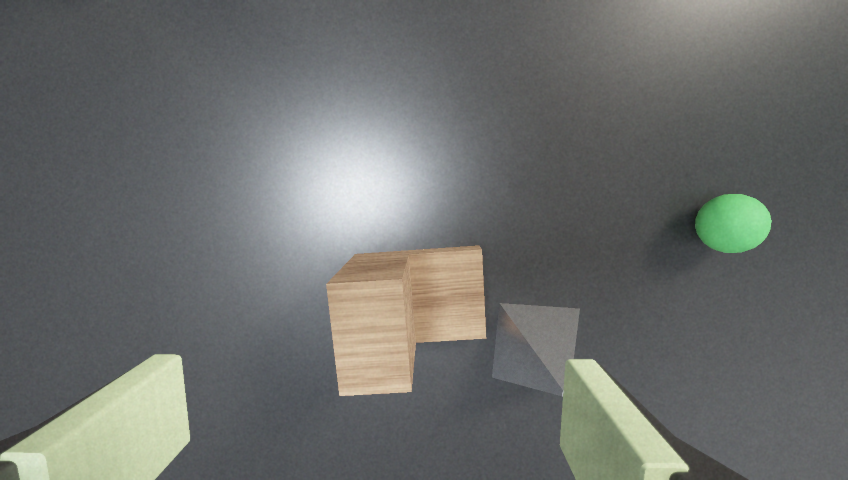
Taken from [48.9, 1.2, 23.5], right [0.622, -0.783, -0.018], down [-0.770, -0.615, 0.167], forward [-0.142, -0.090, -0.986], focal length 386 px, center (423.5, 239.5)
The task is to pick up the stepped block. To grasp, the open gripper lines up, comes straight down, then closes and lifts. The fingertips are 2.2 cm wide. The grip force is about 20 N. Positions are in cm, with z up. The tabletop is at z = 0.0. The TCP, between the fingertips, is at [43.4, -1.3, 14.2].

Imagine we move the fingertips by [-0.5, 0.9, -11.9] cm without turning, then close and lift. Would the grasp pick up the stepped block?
Yes.
